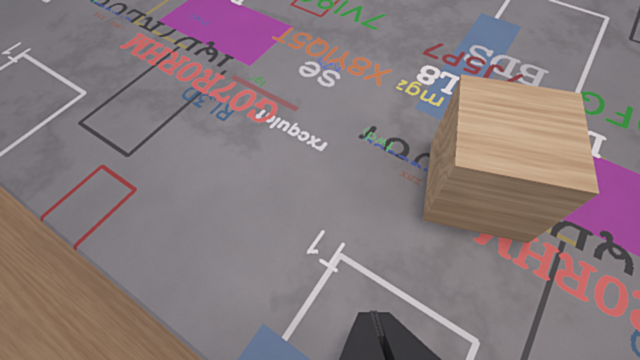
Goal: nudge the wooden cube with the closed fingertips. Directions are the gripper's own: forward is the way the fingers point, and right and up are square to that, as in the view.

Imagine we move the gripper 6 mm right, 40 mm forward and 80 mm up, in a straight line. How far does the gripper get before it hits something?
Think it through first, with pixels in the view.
Path of the gripper's tip: (373, 323) to (376, 128)
Height above the table: 25 mm to 43 mm
Nothing is in the way.
Answer: All the way
